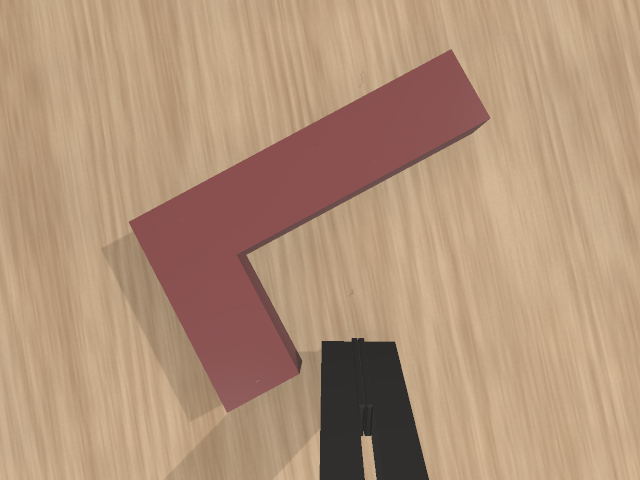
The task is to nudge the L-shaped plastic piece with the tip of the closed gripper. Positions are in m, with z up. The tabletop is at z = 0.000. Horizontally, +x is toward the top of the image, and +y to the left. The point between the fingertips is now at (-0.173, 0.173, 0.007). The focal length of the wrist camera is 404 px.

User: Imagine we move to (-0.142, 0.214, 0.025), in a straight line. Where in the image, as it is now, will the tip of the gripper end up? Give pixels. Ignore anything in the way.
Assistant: (216, 253)

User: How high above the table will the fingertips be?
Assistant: 0.025 m

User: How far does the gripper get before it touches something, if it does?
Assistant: About 0.012 m
